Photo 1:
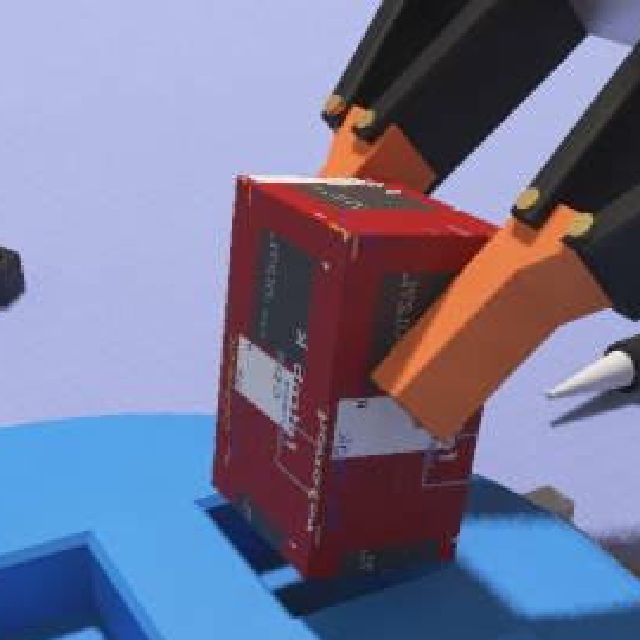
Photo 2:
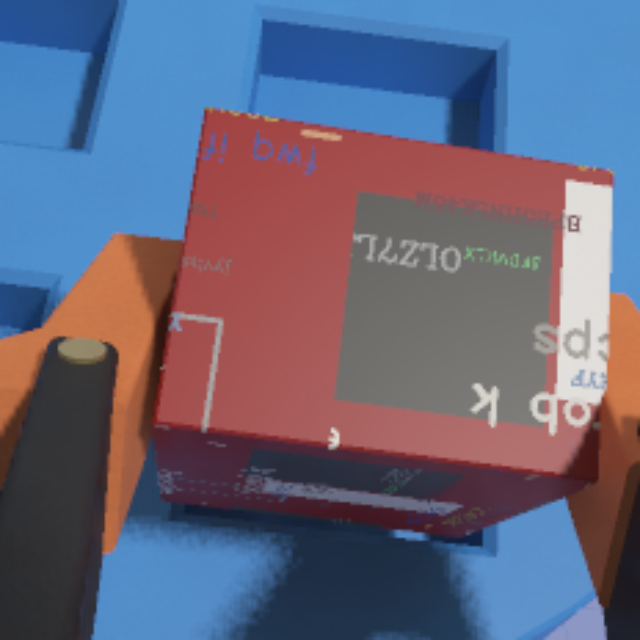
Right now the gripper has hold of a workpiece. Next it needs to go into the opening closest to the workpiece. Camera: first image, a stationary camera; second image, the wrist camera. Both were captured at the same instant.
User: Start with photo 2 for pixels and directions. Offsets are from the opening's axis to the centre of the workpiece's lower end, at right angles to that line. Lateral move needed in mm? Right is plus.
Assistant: 4 mm

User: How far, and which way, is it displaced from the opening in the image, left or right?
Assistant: 4 mm left

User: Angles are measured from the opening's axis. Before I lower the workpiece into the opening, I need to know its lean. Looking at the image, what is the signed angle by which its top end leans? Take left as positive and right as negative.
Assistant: -5°

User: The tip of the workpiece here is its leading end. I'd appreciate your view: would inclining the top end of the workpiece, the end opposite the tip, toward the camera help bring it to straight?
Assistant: No

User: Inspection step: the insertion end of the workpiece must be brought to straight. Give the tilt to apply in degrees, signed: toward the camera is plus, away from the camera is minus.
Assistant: 10°

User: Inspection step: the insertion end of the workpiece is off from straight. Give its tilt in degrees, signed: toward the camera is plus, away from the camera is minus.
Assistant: -10°
